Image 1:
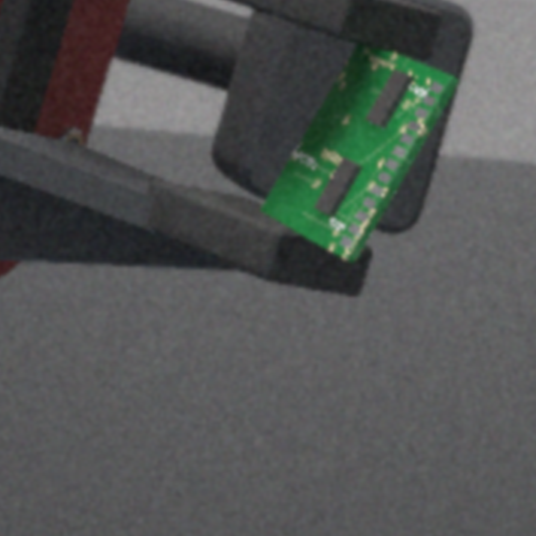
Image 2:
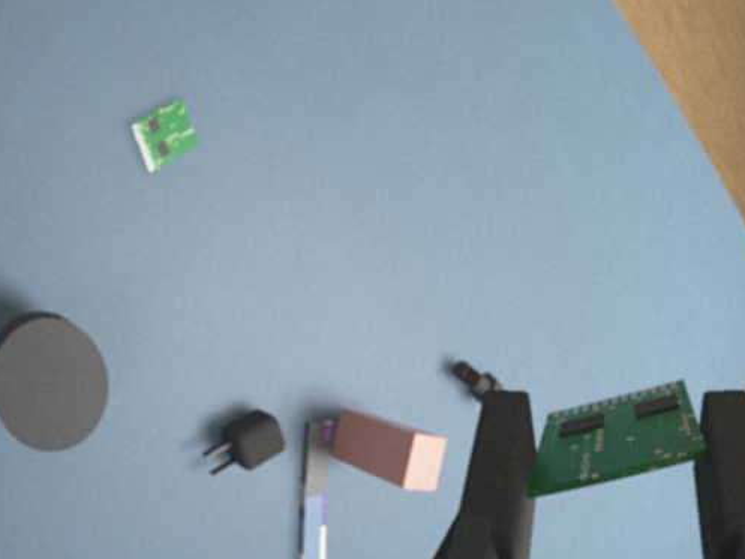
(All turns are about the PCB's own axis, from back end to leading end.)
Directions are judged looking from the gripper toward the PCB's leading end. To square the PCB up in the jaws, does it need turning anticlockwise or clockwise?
clockwise
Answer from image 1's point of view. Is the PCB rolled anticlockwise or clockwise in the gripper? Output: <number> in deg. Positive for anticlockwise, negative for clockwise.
-15.2
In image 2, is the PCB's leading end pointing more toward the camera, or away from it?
away
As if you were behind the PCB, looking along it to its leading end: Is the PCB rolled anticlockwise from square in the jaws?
yes
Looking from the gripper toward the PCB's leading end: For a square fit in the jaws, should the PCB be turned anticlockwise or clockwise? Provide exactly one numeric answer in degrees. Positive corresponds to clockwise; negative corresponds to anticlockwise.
15.2
